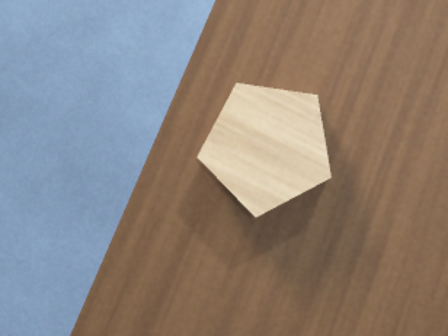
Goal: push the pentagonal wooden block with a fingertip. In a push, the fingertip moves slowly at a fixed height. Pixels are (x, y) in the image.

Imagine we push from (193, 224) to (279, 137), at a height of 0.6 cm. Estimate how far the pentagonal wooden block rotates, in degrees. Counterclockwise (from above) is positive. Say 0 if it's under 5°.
0
